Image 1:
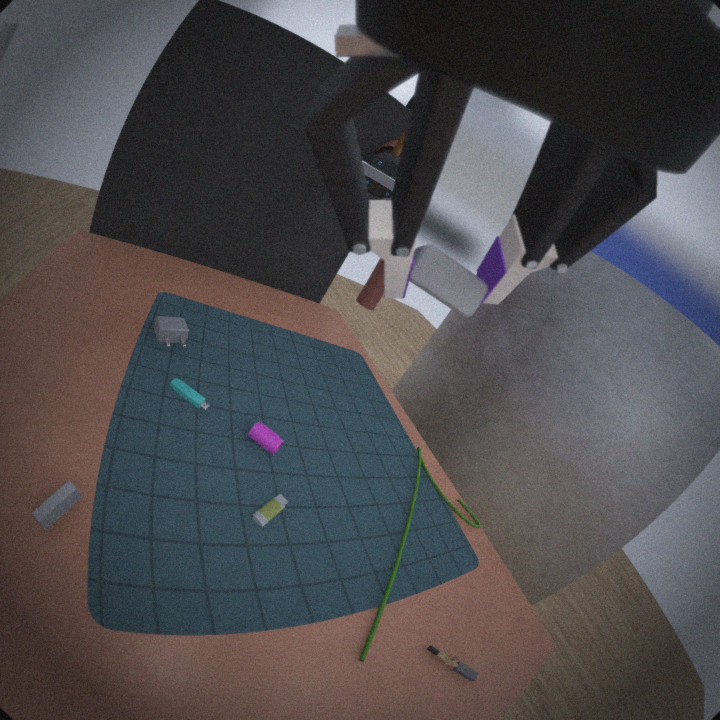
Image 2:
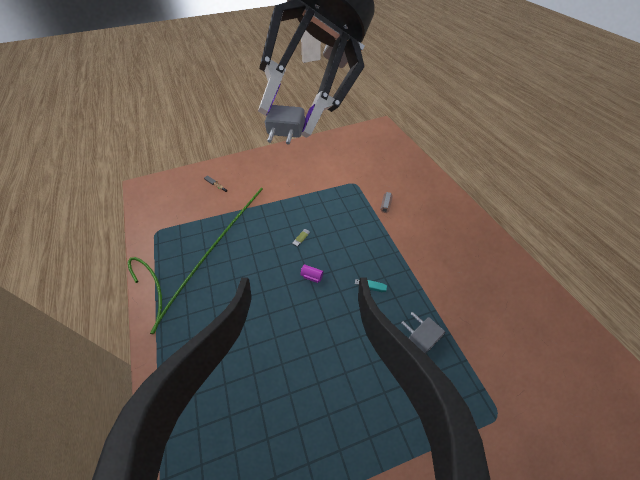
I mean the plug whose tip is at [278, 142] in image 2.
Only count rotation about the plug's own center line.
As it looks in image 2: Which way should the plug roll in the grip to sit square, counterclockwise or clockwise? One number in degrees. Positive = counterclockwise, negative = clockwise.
-30
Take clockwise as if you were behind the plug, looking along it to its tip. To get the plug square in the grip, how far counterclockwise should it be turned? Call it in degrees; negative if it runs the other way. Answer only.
30
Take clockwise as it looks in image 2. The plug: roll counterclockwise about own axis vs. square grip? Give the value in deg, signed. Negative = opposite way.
30
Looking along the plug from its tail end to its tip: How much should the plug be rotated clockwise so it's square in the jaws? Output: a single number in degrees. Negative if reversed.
-30
